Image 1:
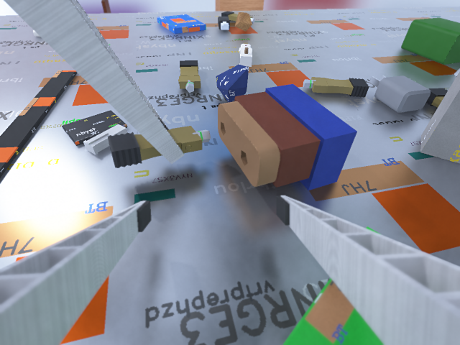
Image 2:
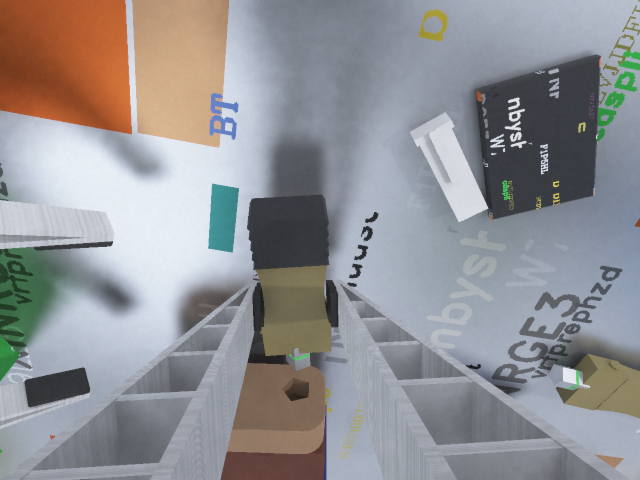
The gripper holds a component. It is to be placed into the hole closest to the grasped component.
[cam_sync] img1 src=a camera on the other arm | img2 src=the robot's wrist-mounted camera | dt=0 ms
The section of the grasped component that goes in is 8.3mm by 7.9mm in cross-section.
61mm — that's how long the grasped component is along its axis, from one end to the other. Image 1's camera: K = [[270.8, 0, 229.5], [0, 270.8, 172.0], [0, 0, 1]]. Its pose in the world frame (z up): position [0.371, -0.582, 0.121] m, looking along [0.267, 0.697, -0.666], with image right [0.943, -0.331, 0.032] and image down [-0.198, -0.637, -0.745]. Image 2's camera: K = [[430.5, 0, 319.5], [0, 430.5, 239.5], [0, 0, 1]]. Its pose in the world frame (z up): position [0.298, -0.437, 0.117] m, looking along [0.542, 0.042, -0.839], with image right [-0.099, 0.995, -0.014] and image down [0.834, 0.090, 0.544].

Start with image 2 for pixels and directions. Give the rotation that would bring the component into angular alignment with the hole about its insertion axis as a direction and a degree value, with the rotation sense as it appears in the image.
clockwise 4.8 deg

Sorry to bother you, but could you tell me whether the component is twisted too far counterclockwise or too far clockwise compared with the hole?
Counterclockwise

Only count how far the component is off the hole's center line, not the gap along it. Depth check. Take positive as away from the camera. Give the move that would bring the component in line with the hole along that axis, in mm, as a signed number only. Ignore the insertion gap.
-3.6

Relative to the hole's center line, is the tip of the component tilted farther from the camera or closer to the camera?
Farther

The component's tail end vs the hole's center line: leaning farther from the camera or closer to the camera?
Closer

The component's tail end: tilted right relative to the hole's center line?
No

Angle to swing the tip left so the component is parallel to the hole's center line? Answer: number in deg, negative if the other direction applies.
3.6
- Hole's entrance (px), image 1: (222,128)
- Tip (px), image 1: (208,135)
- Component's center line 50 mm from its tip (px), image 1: (131,148)
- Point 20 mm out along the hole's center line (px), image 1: (194,134)
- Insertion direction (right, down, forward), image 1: [0.92, -0.23, 0.31]
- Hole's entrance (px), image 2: (296,389)
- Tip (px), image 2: (299,360)
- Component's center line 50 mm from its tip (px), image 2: (290,243)
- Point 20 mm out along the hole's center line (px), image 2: (297,348)
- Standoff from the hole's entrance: 10.1 mm
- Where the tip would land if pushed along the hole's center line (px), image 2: (299,380)
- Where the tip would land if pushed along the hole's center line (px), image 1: (222,132)
